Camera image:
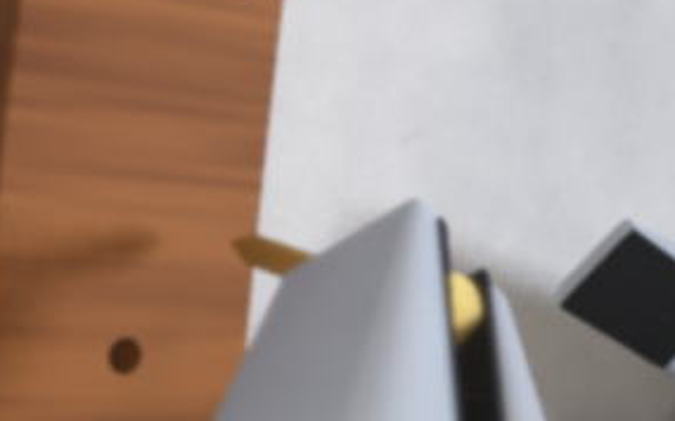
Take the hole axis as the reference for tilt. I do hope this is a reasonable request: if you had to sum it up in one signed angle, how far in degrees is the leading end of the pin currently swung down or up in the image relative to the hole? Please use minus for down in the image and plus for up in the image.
+4°
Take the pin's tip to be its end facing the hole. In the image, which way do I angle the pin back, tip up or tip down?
Tip down
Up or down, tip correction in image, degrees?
Down 4°
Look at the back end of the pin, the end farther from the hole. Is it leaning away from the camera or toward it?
Toward it
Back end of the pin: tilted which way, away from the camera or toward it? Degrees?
Toward the camera, 4°
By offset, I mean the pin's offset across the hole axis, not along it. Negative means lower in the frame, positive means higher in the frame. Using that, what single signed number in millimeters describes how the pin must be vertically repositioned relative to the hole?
-16 mm
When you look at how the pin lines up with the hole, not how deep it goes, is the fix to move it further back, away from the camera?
No
